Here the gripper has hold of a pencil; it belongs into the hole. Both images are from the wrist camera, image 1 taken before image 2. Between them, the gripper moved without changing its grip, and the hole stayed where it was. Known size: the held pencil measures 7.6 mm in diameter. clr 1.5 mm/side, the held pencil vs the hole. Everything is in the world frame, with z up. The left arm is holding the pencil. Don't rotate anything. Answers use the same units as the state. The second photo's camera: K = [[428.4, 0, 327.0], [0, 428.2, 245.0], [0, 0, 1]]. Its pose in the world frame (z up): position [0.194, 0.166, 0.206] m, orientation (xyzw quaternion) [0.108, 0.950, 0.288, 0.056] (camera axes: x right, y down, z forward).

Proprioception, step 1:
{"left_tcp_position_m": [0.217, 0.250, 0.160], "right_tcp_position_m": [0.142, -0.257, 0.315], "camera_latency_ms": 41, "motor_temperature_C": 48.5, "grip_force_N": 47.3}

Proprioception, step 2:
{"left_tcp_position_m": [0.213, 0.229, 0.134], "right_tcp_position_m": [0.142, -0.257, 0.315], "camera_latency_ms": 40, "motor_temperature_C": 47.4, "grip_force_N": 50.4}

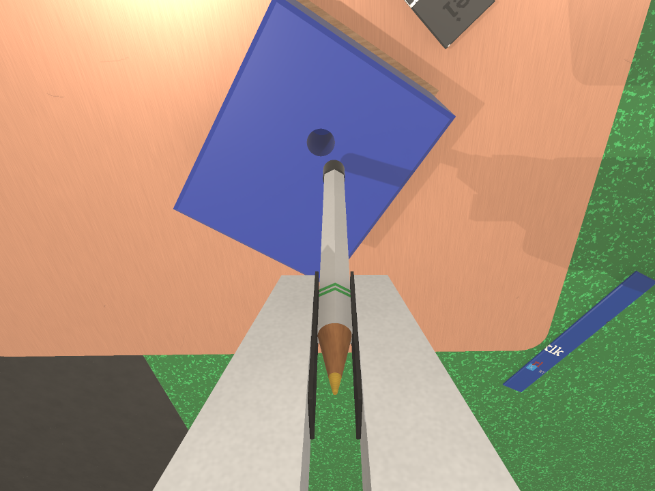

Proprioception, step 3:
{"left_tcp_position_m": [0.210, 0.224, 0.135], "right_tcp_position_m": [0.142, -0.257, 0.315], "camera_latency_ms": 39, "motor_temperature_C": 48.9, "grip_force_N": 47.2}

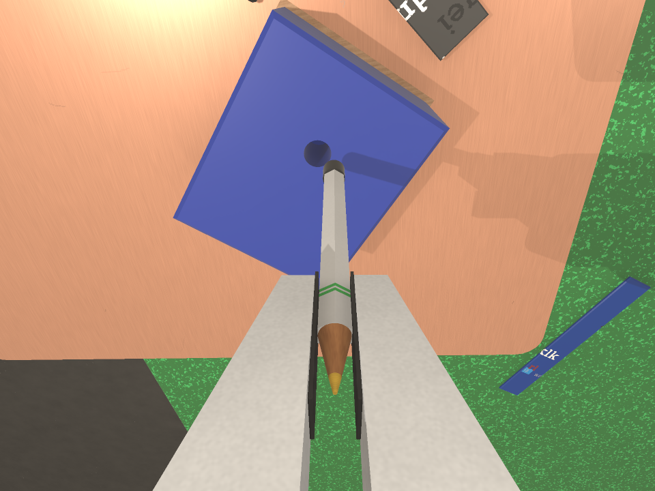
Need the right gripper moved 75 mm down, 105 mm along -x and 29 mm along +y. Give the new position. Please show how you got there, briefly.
Now at [0.142, -0.257, 0.315]
Move by [-0.105, 0.029, -0.075]
x: 0.142 - 0.105 = 0.037
y: -0.257 + 0.029 = -0.228
z: 0.315 - 0.075 = 0.240
Answer: [0.037, -0.228, 0.240]

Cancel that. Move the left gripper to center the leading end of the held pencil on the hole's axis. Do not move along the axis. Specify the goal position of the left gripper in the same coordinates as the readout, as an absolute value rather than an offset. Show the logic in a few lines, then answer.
Now at [0.210, 0.224, 0.135]
Move by [0.006, -0.003, 0.000]
x: 0.210 + 0.006 = 0.216
y: 0.224 - 0.003 = 0.221
z: 0.135 + 0.000 = 0.135
Answer: [0.216, 0.221, 0.135]
